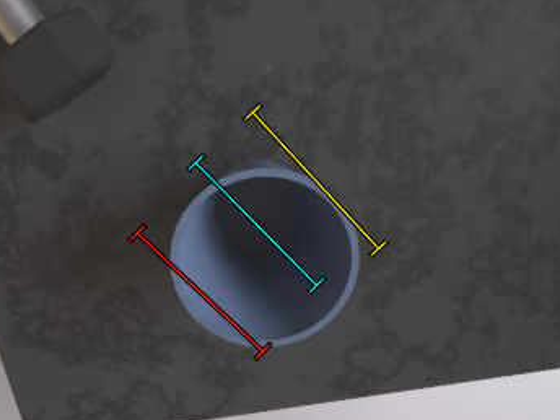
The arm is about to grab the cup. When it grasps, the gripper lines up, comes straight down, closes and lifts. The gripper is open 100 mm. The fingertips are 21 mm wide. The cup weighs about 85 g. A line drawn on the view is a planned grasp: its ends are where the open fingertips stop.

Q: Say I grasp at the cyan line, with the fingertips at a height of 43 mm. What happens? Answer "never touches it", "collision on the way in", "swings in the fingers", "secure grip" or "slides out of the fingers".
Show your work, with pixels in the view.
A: Open fingertips: (195, 162) and (316, 285)
Way in: clear.
The fingers overlap it by 62 mm from their tips.
Width at the pads: 87 mm
Once gripped, the pads press on it head-on.
Weight: about 85 g
Center of mass: (260, 229), 1 mm horizontally from the middle of where it's gripped
The pads can hold that.
Answer: secure grip
